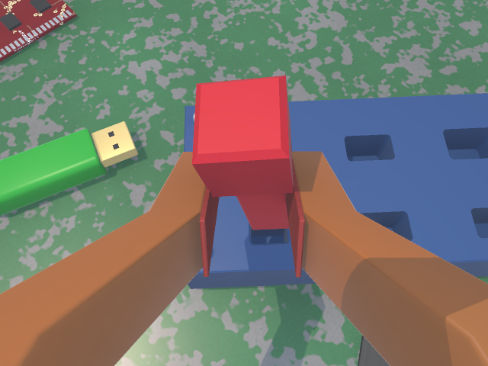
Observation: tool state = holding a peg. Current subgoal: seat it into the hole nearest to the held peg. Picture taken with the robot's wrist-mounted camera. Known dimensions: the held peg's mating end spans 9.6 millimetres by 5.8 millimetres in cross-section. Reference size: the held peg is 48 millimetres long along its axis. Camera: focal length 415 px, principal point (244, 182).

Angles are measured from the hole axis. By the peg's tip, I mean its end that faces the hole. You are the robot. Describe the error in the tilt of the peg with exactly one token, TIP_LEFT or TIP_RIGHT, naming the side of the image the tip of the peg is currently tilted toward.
TIP_RIGHT

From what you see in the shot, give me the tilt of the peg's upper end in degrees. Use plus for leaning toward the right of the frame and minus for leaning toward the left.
-7°

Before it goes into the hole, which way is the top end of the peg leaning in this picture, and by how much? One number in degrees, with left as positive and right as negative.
7°

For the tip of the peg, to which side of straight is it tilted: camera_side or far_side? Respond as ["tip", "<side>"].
["tip", "far_side"]

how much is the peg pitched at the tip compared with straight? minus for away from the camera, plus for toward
-4°

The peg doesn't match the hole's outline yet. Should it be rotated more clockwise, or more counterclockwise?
It should be rotated more counterclockwise.

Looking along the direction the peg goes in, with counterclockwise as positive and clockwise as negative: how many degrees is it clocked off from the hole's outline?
-3°
